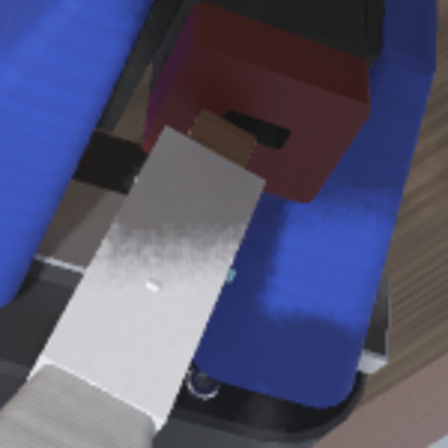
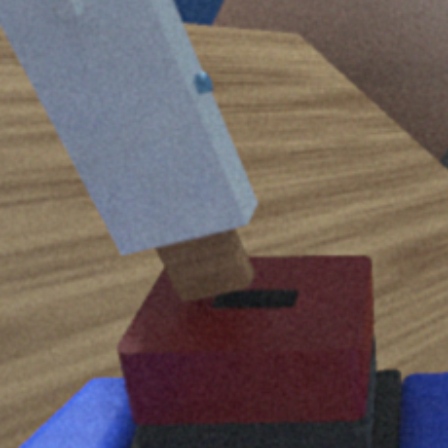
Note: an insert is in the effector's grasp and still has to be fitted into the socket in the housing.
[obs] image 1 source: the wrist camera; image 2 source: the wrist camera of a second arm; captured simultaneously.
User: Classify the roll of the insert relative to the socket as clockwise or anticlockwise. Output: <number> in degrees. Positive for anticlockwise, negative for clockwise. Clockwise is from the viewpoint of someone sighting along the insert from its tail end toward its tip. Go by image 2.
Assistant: -1

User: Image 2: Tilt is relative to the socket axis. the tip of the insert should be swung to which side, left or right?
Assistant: left

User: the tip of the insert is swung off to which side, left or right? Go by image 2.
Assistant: right

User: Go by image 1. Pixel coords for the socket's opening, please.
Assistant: (254, 130)

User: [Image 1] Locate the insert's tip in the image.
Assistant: (225, 129)

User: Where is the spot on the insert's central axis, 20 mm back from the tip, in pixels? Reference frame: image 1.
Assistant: (158, 269)

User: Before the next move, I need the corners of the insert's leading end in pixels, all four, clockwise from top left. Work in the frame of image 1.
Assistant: (202, 106), (257, 137), (248, 151), (193, 121)

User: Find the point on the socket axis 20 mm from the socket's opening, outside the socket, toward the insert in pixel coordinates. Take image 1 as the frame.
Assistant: (249, 287)

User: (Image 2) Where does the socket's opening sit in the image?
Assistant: (255, 298)

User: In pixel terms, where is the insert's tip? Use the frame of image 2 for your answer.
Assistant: (218, 288)

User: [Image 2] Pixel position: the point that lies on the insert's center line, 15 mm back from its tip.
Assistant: (141, 123)

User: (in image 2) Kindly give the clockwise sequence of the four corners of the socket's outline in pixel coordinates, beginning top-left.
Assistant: (218, 290), (299, 289), (294, 308), (210, 309)

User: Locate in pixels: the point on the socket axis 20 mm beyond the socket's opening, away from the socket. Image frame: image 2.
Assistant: (227, 64)

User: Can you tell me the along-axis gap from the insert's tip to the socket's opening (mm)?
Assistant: 1.2

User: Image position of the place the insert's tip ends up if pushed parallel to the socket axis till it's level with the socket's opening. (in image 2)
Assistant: (220, 300)

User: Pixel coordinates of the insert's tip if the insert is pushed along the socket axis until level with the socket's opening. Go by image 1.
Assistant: (226, 121)
